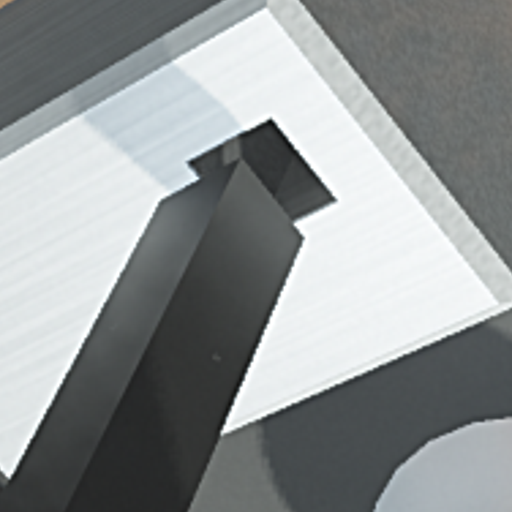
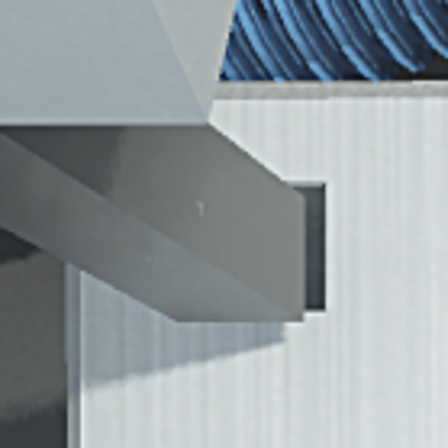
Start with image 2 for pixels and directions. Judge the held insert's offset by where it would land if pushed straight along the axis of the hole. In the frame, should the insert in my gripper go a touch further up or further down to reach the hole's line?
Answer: up
